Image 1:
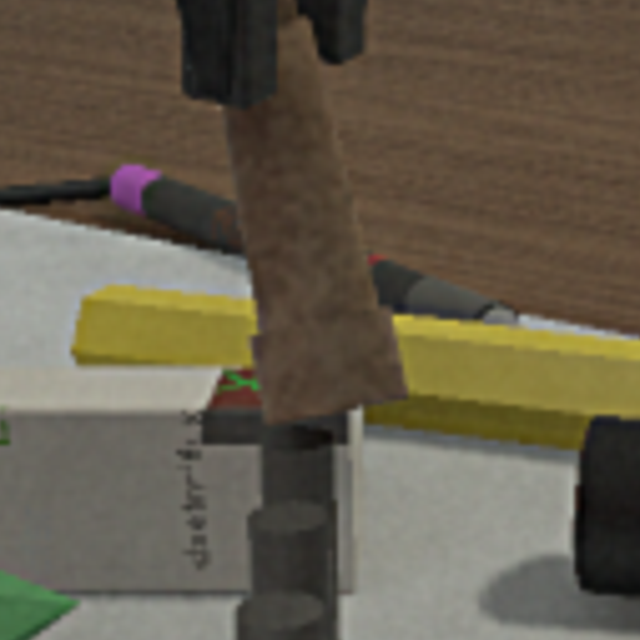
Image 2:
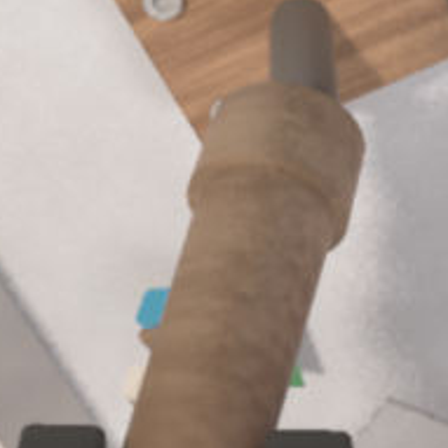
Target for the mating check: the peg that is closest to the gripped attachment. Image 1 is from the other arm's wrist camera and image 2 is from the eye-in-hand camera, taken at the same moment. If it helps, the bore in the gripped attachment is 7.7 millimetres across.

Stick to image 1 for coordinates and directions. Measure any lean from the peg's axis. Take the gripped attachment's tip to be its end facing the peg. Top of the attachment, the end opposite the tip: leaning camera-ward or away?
Away
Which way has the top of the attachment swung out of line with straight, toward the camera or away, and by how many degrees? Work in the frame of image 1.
Away from the camera, 19°
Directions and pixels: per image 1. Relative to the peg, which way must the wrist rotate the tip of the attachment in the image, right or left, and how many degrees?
Left, 9 degrees
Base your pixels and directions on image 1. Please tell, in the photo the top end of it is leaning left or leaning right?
left
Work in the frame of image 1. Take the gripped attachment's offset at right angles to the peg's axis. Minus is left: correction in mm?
-4.0 mm
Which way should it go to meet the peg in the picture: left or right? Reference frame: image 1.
Left
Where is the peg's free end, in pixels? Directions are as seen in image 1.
[296, 438]
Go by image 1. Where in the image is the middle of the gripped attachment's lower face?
[338, 412]
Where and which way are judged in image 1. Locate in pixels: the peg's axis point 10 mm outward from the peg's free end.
[292, 338]
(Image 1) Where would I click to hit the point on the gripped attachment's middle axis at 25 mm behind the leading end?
[284, 155]
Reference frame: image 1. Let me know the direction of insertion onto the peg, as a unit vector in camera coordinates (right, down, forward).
[0.03, 0.95, 0.31]
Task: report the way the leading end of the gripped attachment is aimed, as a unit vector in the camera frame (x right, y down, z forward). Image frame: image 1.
[0.20, 0.98, -0.02]
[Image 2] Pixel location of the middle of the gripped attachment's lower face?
[288, 136]
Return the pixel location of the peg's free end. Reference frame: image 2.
[305, 157]
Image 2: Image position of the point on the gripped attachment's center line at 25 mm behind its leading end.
[217, 376]
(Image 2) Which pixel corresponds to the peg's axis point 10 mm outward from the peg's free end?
[307, 217]
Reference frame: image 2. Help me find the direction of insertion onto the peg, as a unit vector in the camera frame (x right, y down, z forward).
[0.09, -0.54, 0.84]
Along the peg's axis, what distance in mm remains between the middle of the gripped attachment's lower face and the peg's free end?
2.6 mm
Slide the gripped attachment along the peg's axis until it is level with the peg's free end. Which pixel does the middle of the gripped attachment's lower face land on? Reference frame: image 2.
[287, 122]
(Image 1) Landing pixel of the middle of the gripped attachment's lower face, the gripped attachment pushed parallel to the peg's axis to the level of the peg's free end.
[338, 438]
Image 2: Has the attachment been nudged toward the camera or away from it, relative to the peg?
Toward it
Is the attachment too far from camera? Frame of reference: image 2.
No
